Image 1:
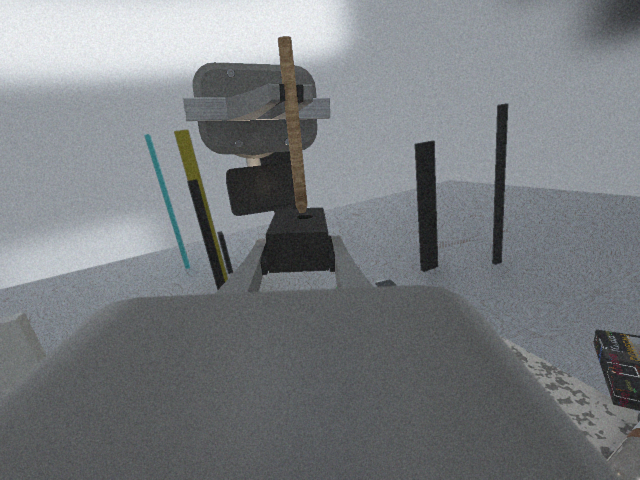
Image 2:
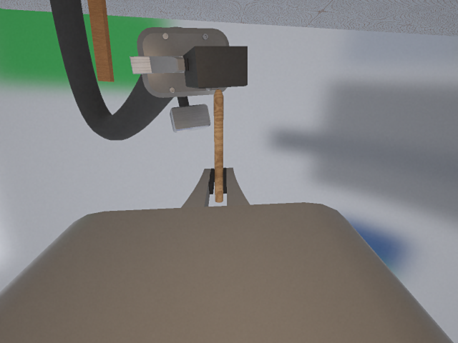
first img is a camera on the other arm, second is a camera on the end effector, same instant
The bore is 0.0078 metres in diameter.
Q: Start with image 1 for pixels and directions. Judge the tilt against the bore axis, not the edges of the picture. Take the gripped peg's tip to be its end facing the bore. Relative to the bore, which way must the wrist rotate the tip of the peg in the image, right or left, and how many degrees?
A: Left, 2.9 degrees
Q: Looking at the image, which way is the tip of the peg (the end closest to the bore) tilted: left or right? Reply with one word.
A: right
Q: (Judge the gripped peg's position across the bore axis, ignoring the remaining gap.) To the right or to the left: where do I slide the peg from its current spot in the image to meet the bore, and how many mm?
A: To the right, 1 mm
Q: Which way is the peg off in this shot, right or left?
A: It's off to the left.
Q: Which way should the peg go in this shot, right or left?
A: It should go right.
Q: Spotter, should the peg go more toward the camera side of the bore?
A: Yes
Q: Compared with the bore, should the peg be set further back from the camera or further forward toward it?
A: Further forward
